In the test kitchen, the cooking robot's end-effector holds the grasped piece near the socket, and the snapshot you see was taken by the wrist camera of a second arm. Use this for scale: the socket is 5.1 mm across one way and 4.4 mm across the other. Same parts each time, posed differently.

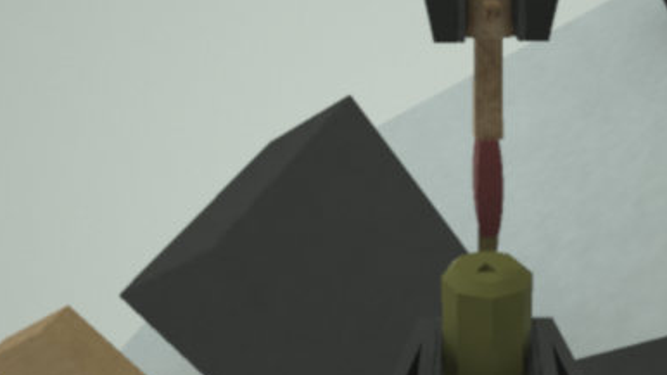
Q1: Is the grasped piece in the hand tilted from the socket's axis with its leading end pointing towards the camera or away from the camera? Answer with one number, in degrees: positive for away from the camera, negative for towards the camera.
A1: 0
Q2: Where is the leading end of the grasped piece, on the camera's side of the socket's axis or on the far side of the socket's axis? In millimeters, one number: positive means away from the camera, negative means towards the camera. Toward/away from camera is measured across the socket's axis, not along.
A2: 0.0
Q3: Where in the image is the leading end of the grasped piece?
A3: (487, 248)
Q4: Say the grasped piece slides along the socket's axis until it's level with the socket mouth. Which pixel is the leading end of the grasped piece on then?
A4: (487, 268)

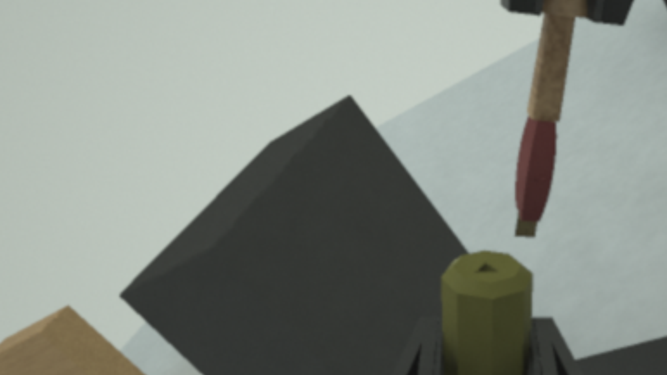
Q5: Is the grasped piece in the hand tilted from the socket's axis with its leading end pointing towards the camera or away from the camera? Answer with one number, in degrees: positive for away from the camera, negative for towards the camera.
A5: -2
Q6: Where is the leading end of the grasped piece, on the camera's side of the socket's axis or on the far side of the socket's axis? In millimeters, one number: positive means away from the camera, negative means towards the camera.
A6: -1.3
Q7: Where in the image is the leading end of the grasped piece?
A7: (523, 234)
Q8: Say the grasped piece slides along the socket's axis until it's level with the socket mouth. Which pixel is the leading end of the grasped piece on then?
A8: (522, 272)

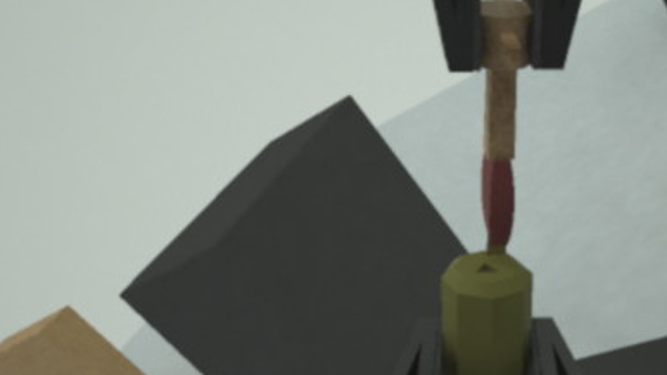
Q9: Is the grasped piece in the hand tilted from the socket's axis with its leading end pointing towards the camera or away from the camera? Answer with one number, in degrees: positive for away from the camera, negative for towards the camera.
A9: 10
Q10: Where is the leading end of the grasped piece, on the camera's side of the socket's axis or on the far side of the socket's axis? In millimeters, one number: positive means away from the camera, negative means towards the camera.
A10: 5.6
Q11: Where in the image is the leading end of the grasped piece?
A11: (495, 251)
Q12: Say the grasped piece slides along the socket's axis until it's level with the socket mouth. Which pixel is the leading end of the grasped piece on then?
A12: (495, 256)

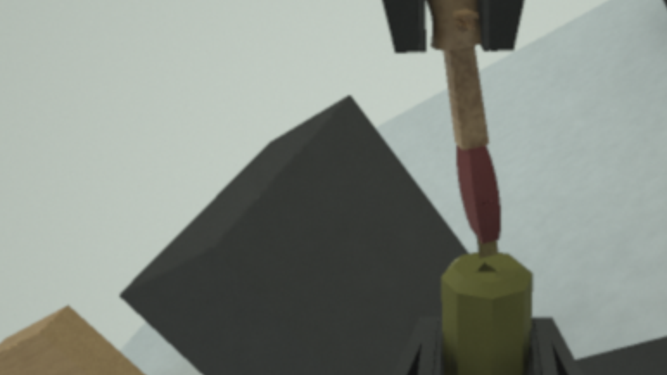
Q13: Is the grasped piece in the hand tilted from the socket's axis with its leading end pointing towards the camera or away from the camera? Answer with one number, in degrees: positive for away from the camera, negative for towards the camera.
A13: 1
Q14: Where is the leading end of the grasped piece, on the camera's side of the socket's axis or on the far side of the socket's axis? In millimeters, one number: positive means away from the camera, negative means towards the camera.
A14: -0.1
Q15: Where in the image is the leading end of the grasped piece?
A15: (487, 254)
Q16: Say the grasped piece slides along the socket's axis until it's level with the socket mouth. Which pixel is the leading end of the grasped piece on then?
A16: (487, 268)

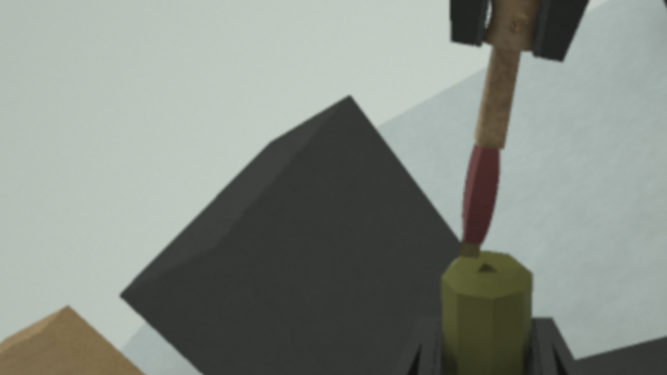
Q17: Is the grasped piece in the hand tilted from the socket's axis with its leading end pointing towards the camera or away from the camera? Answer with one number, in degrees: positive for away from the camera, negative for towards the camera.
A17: -1
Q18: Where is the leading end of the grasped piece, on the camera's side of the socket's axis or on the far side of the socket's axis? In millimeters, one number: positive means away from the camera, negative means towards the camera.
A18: -0.3
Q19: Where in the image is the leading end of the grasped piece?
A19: (468, 254)
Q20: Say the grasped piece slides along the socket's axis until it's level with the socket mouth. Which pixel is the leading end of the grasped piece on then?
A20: (468, 269)

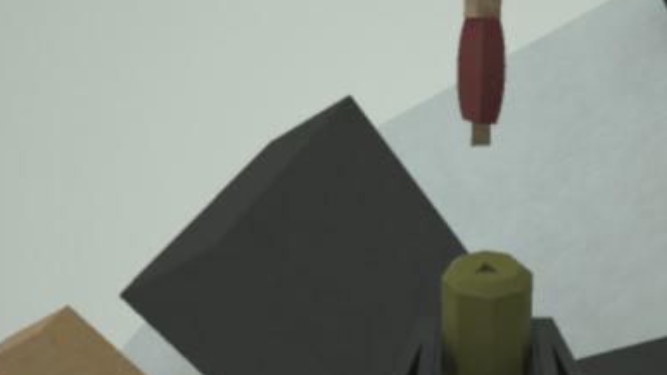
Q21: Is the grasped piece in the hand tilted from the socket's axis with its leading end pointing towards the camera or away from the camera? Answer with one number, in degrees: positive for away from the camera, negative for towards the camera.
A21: -9
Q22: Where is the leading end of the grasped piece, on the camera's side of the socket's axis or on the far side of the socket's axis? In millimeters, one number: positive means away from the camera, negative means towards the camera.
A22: 4.9
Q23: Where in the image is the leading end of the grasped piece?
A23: (478, 145)
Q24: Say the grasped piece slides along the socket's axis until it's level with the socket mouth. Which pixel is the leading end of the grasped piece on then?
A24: (478, 258)

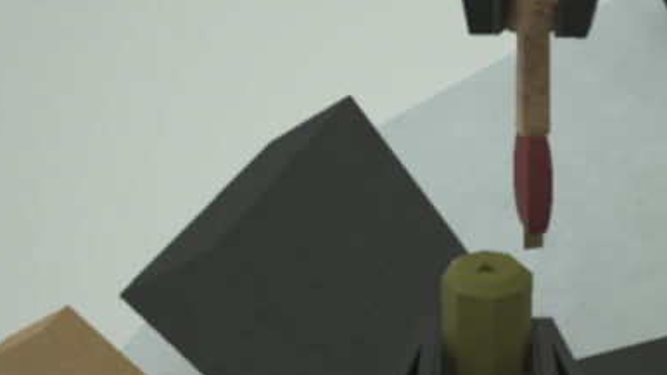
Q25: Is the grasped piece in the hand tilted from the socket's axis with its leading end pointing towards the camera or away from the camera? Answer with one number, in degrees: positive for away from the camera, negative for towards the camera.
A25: 0
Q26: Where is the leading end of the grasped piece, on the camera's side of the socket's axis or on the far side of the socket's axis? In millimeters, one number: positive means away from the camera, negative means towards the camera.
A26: -0.6
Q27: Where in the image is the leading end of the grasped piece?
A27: (531, 246)
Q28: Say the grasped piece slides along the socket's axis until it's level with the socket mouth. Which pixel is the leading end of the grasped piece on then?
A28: (531, 270)

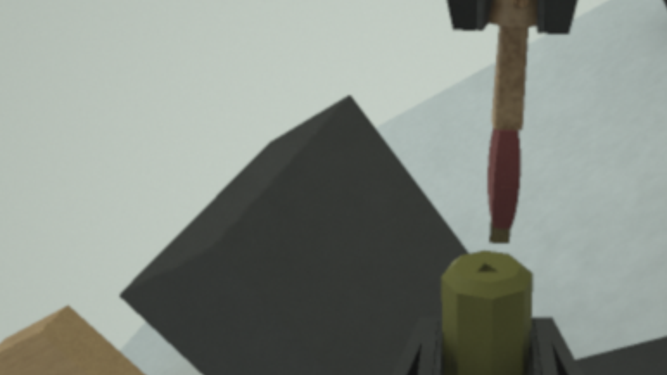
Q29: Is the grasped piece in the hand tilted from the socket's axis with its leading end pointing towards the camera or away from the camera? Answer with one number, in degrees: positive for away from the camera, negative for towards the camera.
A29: 0
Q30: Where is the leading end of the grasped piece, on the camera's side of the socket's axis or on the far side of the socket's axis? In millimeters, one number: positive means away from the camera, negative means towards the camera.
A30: -0.4
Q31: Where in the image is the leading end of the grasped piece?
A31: (498, 240)
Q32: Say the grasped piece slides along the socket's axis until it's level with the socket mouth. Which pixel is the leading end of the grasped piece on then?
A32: (498, 269)
